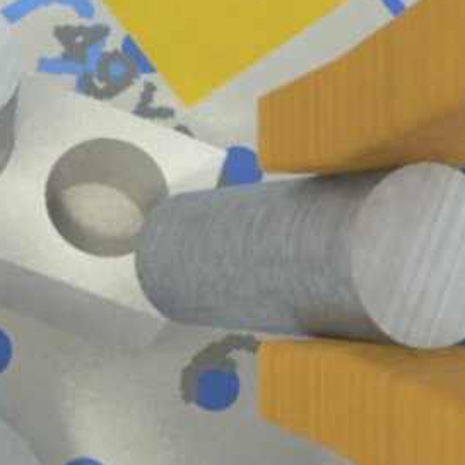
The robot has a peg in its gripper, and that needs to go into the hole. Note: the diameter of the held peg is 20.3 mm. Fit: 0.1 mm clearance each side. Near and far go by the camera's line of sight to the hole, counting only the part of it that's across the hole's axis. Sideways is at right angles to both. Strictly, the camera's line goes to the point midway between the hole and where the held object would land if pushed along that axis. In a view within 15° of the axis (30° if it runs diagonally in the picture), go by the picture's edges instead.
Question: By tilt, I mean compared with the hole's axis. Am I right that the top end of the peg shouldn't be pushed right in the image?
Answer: Yes
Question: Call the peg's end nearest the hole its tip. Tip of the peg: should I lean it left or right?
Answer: Right.
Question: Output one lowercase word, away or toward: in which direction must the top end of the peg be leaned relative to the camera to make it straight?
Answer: away
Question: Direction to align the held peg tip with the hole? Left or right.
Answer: left
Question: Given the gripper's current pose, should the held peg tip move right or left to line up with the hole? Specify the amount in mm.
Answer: left, 16.8 mm
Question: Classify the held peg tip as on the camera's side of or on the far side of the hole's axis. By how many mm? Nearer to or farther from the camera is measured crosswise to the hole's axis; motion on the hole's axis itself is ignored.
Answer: camera's side, 6.9 mm
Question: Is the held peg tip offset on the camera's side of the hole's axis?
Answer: yes
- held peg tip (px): (196, 258)
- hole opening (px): (107, 196)
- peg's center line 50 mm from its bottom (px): (382, 256)
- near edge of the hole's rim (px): (78, 249)
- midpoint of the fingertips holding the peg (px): (321, 256)
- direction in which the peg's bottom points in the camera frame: [-0.44, 0.02, 0.90]
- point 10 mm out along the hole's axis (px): (114, 179)
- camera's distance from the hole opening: 20.8 cm
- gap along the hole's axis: 16.3 mm
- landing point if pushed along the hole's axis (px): (178, 281)
